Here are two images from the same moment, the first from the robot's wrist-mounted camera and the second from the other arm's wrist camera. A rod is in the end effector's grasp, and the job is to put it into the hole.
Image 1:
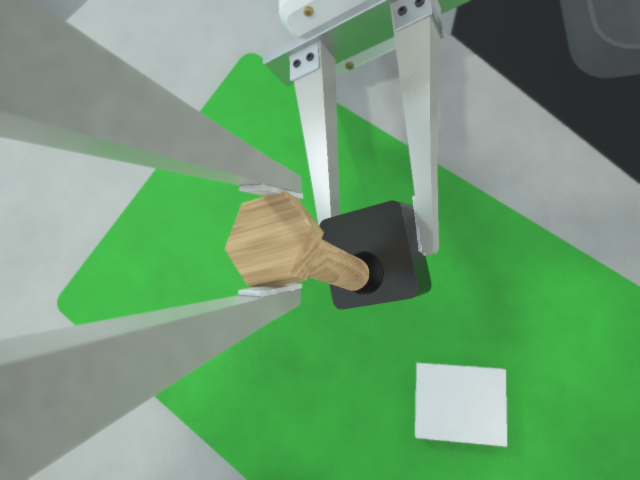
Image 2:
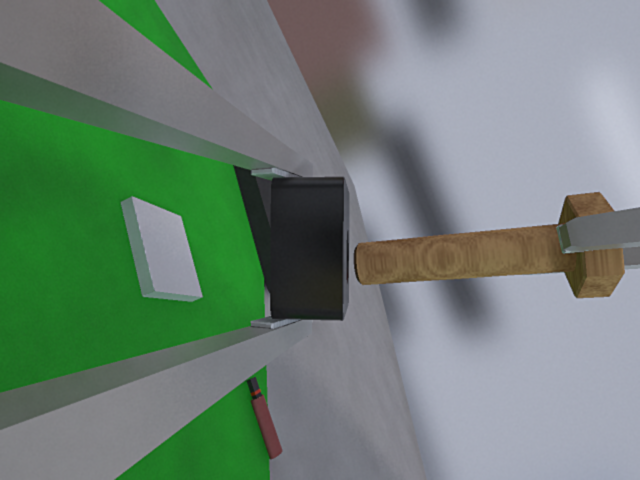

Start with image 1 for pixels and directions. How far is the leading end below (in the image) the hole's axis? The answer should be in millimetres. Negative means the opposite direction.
0
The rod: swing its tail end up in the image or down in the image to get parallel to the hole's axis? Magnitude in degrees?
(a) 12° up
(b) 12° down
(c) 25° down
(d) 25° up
b
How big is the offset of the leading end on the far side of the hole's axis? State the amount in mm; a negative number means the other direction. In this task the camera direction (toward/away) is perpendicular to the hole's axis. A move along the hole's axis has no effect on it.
2
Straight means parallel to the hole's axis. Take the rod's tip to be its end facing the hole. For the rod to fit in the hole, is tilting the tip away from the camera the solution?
No
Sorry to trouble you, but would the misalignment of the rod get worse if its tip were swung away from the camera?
Yes
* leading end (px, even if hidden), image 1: [354, 274]
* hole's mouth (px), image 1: [363, 272]
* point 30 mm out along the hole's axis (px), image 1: [324, 278]
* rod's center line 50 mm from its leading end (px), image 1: [288, 247]
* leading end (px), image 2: [357, 264]
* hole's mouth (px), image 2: [347, 256]
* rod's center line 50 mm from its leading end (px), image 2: [551, 248]
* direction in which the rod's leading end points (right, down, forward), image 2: [-0.95, 0.09, 0.31]
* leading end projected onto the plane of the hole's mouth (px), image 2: [347, 264]
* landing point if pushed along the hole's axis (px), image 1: [357, 274]
